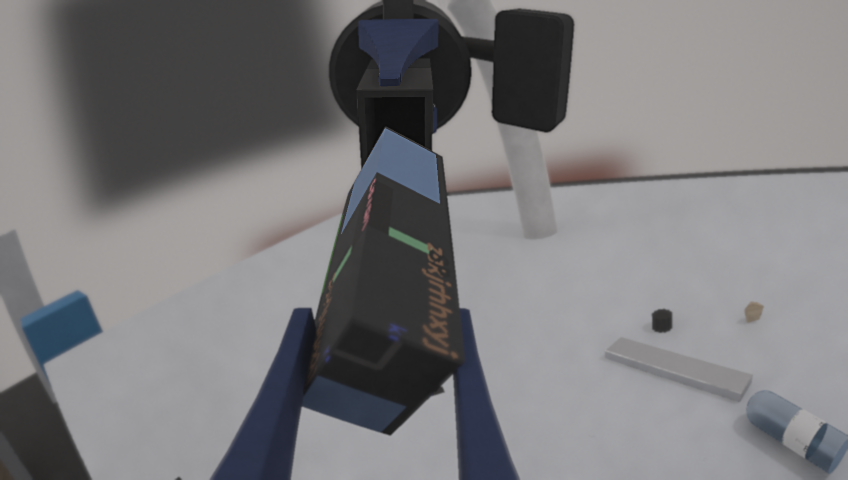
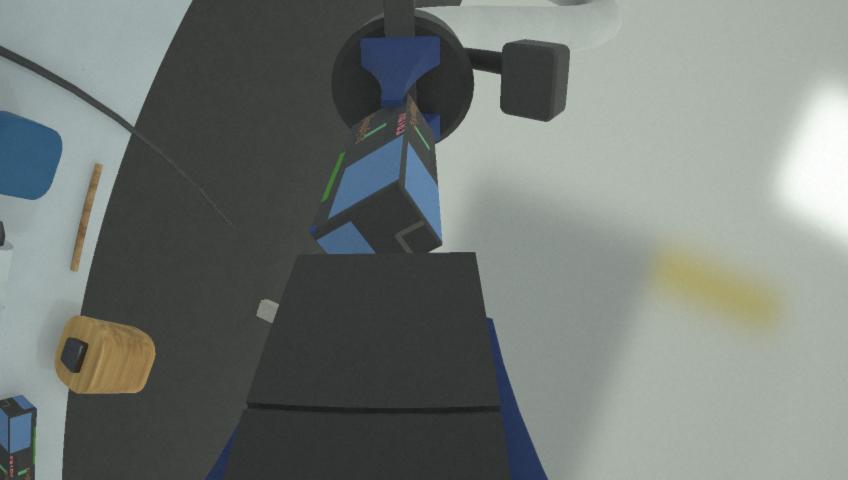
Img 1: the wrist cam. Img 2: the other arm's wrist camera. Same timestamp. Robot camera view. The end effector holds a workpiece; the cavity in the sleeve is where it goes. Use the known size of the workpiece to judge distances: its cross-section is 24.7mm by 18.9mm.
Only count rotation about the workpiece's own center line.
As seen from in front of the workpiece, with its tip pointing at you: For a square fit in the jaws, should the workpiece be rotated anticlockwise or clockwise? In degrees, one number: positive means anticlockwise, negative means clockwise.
-30.0
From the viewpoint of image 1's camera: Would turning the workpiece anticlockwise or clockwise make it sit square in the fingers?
anticlockwise
